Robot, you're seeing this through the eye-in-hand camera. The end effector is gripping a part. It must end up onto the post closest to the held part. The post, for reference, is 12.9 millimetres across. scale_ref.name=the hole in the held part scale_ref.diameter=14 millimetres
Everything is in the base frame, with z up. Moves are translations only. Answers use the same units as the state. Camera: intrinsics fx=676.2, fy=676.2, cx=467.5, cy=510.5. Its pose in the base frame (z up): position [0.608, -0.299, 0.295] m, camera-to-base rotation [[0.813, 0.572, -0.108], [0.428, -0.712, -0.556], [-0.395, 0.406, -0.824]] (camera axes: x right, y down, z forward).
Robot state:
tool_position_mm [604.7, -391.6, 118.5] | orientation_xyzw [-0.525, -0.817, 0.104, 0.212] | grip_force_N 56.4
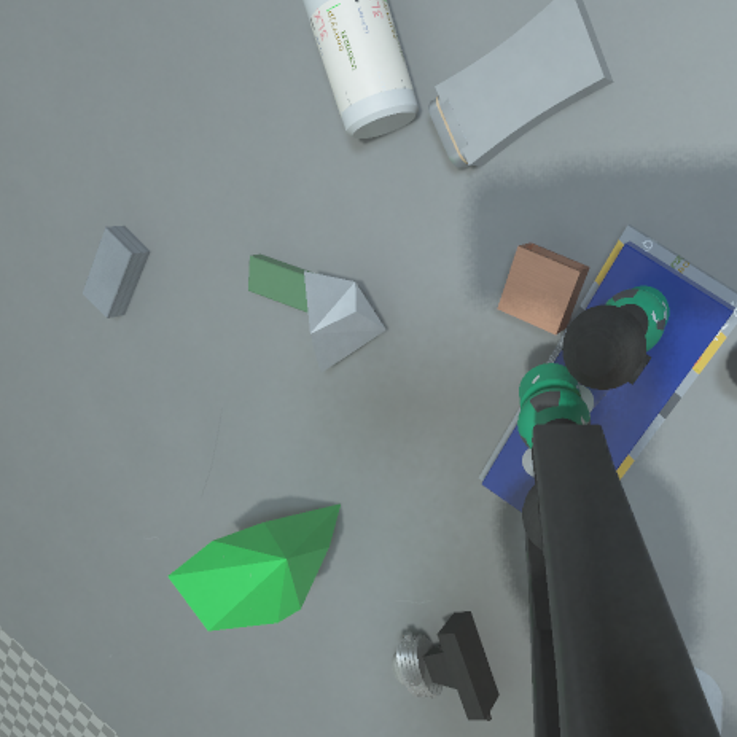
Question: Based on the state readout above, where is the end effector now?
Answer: [604.7, -391.6, 118.5]
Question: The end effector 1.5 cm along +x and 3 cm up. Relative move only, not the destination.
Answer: [15.0, 0.0, 30.0]
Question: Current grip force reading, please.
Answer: 56.4 N
